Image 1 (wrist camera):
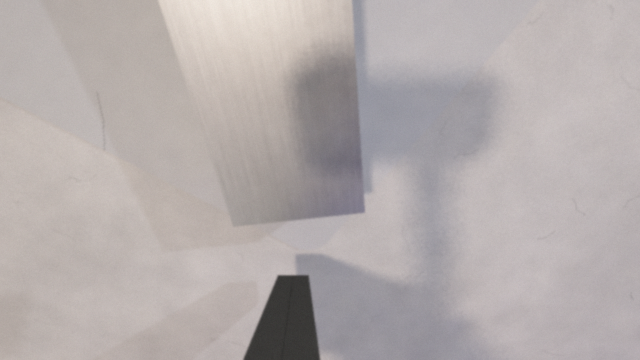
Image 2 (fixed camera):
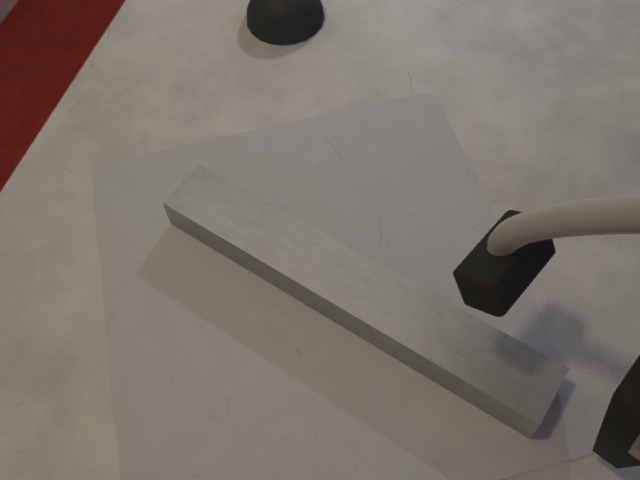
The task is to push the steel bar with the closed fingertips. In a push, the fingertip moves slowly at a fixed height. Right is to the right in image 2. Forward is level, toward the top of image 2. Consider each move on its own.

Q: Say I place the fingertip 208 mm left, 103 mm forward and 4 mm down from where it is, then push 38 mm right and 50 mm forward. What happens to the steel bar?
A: It slides, and turns clockwise by about 20° (seen from above).

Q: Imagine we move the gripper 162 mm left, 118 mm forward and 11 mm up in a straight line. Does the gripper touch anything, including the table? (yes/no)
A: yes

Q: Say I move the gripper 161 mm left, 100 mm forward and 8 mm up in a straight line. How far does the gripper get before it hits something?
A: About 28 mm

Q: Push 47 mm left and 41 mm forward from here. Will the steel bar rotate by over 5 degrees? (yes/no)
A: no

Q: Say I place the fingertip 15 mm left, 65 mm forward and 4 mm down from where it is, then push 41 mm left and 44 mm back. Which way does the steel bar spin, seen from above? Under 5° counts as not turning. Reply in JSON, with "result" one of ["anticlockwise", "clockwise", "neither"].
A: {"result": "clockwise"}

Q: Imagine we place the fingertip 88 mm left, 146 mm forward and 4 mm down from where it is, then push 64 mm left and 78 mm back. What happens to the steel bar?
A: It slides, and turns clockwise by about 25° (seen from above).

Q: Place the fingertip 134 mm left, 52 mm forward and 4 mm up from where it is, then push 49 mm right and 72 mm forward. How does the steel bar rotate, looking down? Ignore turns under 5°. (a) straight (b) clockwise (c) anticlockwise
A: c

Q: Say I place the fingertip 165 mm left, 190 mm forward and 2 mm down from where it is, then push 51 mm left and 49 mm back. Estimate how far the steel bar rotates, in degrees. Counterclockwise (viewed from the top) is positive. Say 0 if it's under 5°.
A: 16

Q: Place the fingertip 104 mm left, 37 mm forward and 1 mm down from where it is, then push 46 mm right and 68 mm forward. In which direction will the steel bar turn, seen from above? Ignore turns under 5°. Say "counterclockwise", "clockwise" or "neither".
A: counterclockwise

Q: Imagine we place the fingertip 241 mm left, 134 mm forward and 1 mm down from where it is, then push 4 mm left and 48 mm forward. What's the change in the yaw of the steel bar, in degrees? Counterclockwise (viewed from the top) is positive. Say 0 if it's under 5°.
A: -9

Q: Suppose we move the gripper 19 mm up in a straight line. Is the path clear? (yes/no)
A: yes

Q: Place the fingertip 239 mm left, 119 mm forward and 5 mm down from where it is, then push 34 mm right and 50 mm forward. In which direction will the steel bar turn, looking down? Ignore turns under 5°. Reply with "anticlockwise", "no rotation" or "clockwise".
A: clockwise

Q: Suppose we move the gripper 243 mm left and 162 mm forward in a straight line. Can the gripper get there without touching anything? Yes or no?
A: No
